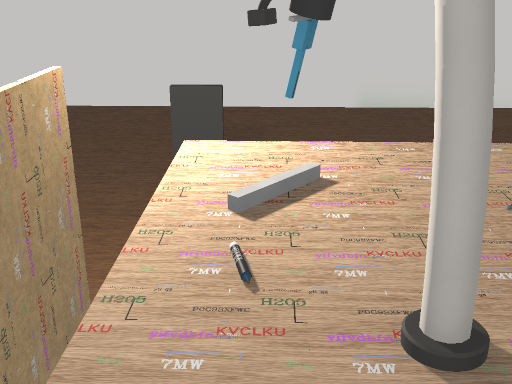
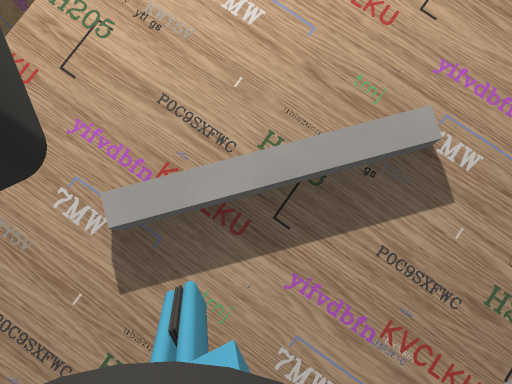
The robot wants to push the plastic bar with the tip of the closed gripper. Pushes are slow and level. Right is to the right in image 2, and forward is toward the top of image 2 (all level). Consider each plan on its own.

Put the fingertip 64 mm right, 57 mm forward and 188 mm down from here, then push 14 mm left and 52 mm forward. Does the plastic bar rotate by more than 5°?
Yes

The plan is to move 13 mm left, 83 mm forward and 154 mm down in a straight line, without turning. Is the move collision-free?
Yes.

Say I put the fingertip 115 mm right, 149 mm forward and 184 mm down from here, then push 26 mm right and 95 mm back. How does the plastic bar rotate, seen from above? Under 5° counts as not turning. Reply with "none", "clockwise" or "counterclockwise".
clockwise
